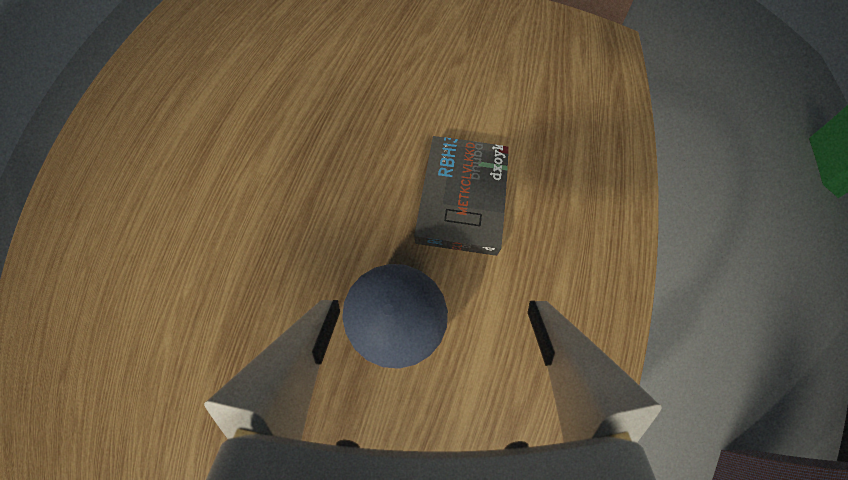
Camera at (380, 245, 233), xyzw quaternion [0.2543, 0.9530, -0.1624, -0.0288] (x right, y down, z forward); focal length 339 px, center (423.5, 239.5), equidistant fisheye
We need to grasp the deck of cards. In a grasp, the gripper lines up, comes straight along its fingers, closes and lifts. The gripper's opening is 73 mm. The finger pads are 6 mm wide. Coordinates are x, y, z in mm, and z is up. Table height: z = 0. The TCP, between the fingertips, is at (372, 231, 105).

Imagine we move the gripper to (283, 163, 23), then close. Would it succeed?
No
